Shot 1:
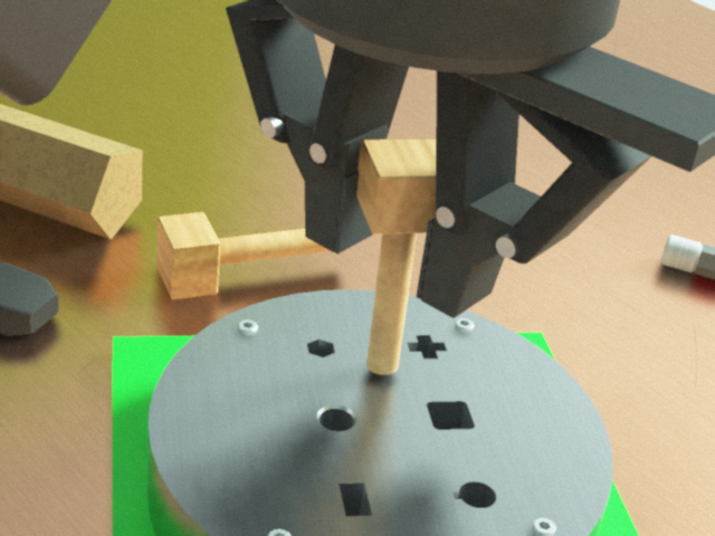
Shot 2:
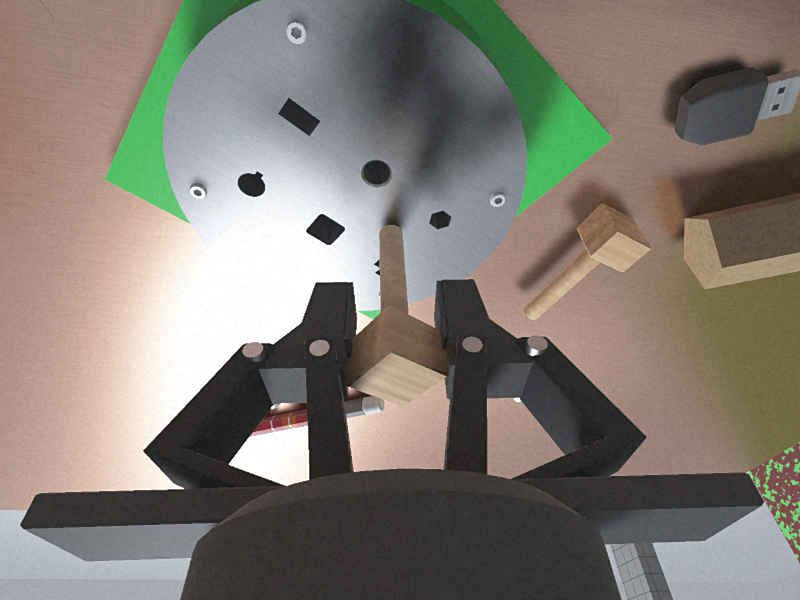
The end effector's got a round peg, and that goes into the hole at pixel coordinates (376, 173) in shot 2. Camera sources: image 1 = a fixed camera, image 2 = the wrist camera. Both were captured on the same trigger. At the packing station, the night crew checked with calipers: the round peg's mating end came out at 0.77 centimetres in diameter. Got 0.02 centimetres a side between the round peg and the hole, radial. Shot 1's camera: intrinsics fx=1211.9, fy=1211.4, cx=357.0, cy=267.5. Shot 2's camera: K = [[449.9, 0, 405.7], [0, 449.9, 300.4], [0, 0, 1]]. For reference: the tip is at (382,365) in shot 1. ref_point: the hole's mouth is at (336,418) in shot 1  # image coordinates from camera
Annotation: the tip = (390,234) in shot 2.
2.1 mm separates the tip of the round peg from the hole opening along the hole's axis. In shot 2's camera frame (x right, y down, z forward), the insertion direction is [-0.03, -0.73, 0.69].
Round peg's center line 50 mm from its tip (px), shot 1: (406,183)
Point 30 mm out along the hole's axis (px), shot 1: (350,311)
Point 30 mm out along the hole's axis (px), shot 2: (375,238)
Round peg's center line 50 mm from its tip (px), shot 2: (396,359)
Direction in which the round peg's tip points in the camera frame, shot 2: [-0.05, -0.73, 0.68]
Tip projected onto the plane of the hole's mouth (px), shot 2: (390,230)
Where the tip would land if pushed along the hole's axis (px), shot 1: (381,371)

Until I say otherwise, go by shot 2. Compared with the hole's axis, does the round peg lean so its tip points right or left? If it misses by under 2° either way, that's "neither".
neither

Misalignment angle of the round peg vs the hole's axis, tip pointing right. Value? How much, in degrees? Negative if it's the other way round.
-1

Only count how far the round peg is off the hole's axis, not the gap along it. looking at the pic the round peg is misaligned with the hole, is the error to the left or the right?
to the right

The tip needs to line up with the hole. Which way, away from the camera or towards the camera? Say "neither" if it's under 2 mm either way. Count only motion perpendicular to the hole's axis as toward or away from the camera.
Towards

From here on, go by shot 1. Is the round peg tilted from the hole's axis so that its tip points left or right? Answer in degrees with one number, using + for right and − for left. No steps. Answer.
1
